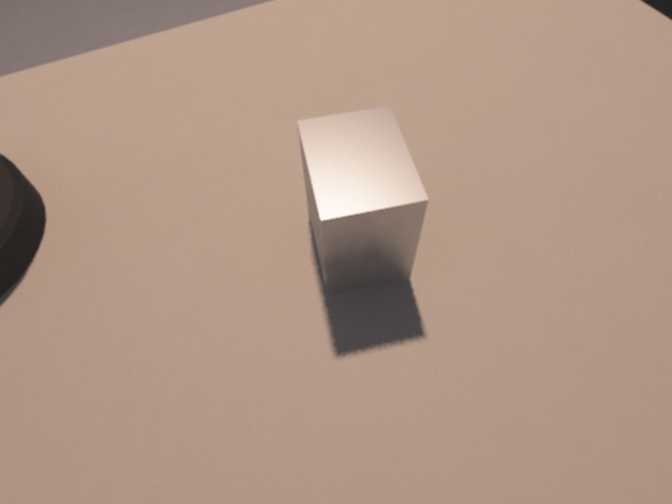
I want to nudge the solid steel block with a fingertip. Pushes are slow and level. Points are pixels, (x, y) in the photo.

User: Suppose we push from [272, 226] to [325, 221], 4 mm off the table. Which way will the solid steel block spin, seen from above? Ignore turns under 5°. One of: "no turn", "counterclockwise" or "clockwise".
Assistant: clockwise

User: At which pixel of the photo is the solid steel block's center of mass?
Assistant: [357, 205]

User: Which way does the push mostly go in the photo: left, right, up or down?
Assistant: right
